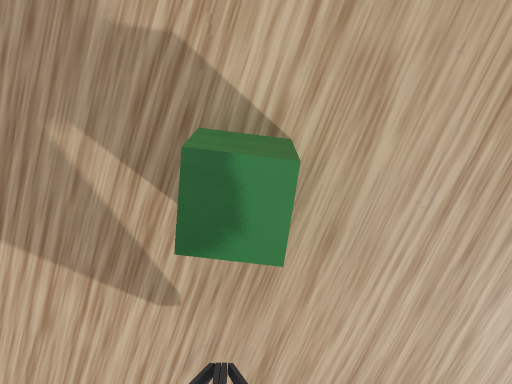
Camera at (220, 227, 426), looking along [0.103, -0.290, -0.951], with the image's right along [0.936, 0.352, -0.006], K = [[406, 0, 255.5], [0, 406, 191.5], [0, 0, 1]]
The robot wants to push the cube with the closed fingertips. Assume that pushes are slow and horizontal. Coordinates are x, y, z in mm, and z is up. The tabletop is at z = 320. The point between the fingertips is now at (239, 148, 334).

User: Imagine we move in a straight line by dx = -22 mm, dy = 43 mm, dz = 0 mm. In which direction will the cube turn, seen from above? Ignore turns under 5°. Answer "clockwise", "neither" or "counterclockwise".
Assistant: clockwise
